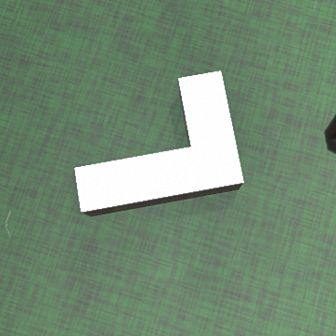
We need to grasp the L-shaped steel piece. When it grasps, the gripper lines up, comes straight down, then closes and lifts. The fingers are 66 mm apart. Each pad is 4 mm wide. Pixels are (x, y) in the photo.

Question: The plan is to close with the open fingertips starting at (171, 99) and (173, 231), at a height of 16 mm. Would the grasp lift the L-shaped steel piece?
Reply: Yes.
